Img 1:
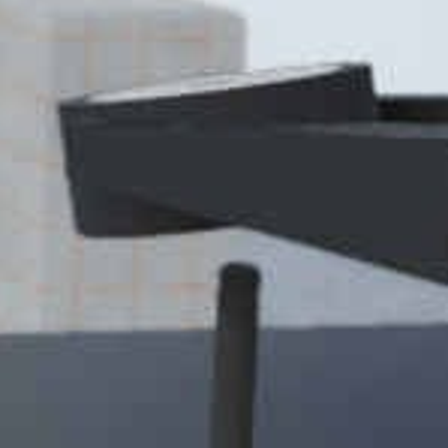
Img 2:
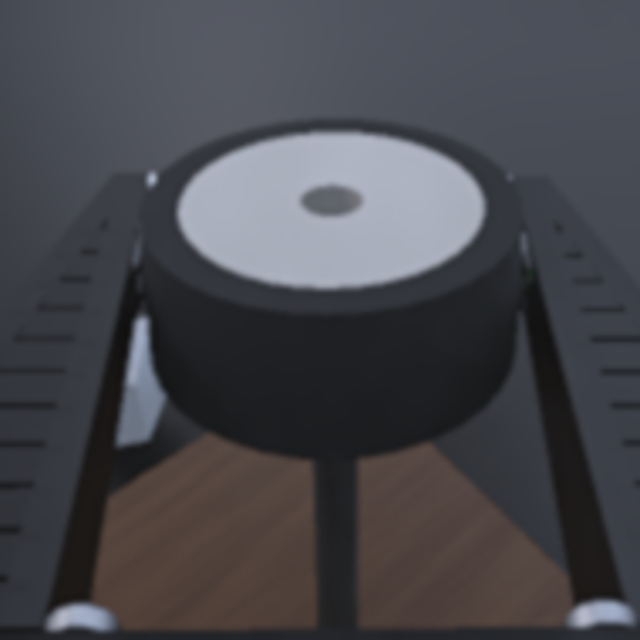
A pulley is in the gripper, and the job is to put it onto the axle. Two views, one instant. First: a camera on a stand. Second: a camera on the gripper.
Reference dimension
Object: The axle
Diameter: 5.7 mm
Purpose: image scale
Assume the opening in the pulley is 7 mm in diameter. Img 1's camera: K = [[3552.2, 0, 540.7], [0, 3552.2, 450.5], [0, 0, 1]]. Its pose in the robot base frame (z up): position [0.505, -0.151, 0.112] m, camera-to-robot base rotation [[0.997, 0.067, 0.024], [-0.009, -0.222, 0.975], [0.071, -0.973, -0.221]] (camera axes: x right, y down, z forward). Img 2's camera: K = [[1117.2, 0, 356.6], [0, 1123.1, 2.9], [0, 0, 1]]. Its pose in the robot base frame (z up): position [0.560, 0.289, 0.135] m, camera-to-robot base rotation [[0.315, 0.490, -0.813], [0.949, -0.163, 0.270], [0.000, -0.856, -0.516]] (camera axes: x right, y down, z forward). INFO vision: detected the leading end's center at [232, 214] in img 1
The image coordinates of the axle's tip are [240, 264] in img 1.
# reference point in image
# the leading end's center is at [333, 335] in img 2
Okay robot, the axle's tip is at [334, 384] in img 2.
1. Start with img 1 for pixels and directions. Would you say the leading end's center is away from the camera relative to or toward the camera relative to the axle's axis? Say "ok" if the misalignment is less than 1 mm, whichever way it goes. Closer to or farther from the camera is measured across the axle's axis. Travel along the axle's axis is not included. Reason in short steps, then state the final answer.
Img 1: leading end at [232, 214], axle at [240, 264]
Img 2: leading end at [333, 335], axle at [334, 384]
Let g be the gap along the axis, d the offset away from img 1's camera, and s the offset to the right in img 1
s ≈ -1.3 mm
In img 1 it looks 6.5 mm out along the axis: 0.98 g + 0.18 d = 6.5
In img 2 it looks 0.0 mm across the axis (right is positive): 0.94 d + 0.35 s = 0.0
Solving: g = 6.5 mm, d = 0.5 mm
Final answer: ok
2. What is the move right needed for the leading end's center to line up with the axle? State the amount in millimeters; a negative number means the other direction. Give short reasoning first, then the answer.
Leading end at [232, 214], axle at [240, 264]
Gap along the axis ≈ 6.5 mm
Pushed straight on, it lands at [230, 263]
Its miss has a component of 10.0 px left
Scale that way ≈ 7.56 px/mm
Offset = 10.0 / 7.56 = 1.3 mm
Final answer: 1.3
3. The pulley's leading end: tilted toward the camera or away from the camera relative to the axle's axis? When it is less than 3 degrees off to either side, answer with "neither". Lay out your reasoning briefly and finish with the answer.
If it were straight, the pulley would be seen about 81° from end-on
It's seen about 85° from end-on
Its top leans 85 - 81 = 4° away from the camera, so its leading end points toward the camera
Final answer: Toward
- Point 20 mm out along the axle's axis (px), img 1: [248, 114]
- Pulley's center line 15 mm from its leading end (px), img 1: [217, 101]
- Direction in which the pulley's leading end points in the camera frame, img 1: [0.12, 0.98, 0.16]
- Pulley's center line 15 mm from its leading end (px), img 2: [331, 220]
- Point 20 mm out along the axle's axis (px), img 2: [332, 257]
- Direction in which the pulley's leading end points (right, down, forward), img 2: [0.00, 0.94, 0.33]
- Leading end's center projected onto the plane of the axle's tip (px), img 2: [334, 374]
